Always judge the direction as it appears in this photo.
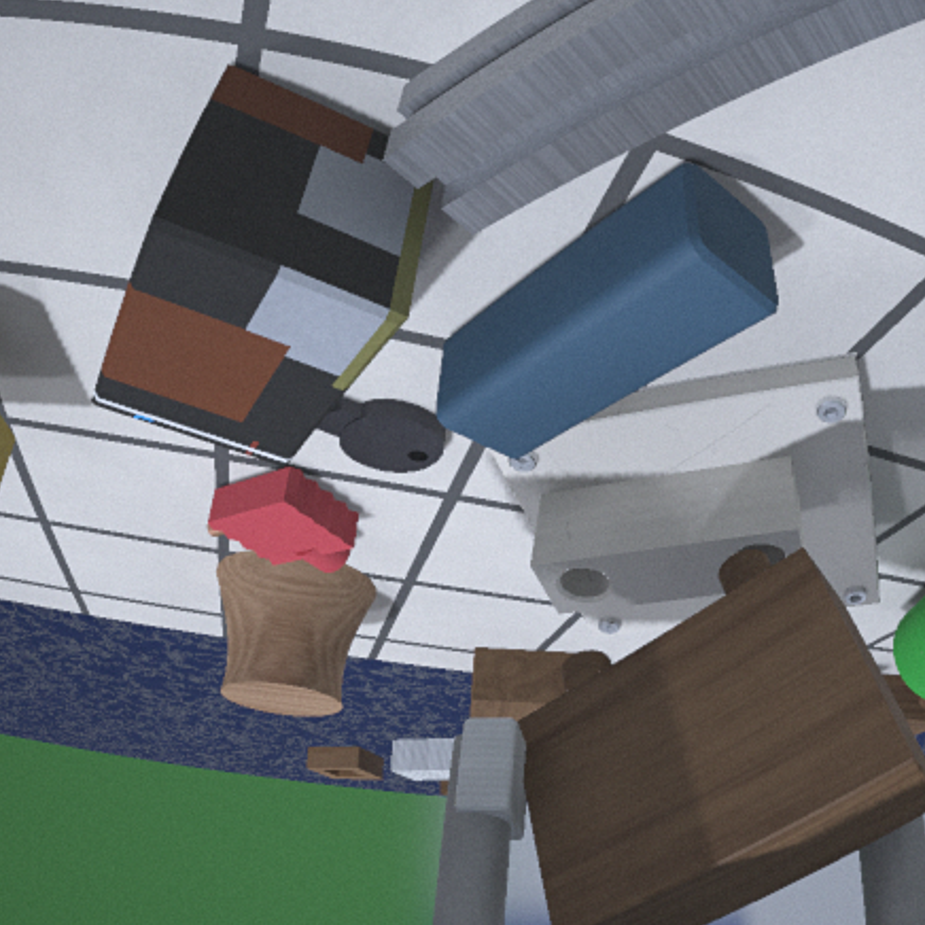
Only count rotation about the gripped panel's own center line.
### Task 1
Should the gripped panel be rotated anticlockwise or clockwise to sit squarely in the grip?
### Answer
Clockwise
